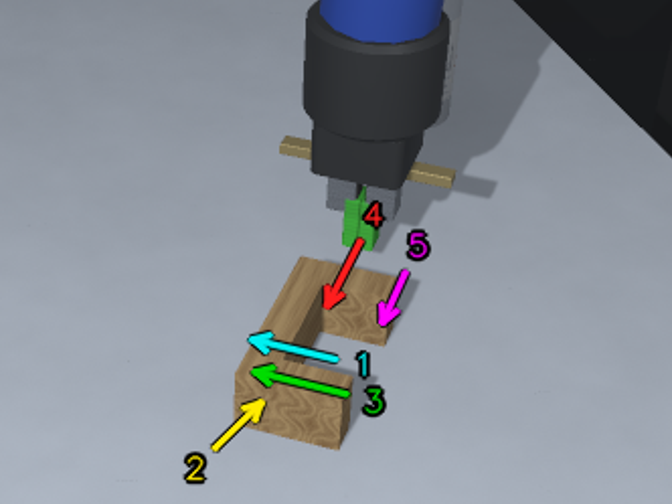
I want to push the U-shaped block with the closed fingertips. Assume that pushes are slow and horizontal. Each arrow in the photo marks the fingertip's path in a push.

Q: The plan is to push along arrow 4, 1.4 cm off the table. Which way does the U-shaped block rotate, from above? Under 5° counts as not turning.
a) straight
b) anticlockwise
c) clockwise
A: a
